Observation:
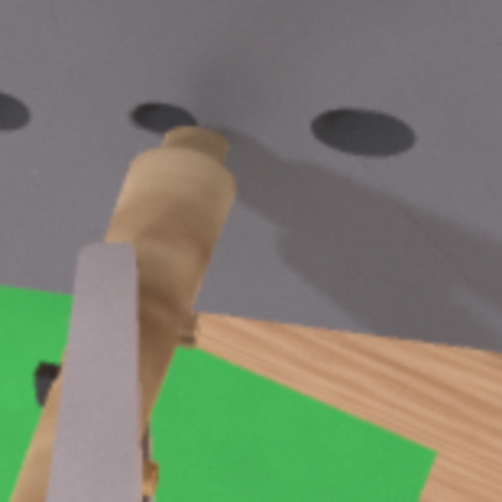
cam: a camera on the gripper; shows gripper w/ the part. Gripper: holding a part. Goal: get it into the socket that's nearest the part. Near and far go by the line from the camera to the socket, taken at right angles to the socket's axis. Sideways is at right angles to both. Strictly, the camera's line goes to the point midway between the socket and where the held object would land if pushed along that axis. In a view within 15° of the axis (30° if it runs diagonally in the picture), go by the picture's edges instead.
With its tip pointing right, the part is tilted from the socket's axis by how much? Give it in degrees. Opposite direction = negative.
-5.4

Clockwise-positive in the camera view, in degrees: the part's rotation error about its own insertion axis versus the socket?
11.2°

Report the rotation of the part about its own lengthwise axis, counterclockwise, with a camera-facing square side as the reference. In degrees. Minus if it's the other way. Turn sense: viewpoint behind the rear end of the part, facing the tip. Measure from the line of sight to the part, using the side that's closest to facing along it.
18.1

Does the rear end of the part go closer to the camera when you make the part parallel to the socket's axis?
No

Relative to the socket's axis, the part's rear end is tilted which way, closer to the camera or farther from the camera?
Closer

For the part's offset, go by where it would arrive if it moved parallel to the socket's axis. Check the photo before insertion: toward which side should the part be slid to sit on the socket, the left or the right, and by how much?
The left, 4.9 mm

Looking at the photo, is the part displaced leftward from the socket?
No

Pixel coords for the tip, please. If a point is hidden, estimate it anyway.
[197, 139]

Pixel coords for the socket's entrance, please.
[162, 120]

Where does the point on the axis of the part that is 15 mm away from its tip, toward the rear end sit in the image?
[167, 221]

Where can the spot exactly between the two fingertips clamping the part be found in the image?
[114, 296]

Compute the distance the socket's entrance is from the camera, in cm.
16.8 cm

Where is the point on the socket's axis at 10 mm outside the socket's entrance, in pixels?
[131, 173]

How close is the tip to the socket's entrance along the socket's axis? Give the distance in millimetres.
0.7 mm

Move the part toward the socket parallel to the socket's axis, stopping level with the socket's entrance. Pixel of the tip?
[199, 136]

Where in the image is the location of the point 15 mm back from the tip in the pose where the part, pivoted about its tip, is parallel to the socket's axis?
[151, 223]

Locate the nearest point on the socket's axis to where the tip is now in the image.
[160, 124]

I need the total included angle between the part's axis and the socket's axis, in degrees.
8.1
